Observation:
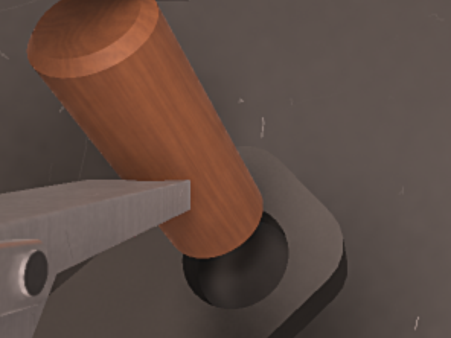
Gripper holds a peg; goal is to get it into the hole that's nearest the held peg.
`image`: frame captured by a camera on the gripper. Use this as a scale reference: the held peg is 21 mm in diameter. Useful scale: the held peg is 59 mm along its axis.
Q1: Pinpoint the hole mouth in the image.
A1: (235, 255)
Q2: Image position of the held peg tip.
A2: (218, 219)
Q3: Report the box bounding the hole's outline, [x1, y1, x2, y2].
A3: [182, 205, 288, 308]
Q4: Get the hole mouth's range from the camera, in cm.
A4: 17.8 cm
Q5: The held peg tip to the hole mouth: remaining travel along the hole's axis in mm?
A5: Hard to tell from nearly end-on: about 5 to 24 mm. A look from the side would help.
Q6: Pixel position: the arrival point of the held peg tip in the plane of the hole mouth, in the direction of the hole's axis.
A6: (231, 234)
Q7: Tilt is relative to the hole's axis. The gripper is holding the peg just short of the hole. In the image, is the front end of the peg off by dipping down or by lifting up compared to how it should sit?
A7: down
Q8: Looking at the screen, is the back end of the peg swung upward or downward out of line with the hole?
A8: upward
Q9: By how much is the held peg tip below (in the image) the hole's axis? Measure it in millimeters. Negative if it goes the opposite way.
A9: -5.0
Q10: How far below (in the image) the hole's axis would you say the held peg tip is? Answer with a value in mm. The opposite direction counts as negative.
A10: -5.0
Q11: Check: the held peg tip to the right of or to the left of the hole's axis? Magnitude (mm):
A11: Left, 1.5 mm
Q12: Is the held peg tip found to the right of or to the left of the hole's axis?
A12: Left
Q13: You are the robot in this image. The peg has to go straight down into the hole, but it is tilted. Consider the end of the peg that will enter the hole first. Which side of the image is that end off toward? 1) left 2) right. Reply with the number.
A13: 2
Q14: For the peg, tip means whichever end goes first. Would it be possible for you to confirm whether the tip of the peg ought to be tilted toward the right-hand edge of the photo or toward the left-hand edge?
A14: It ought to be tilted toward the left-hand edge.
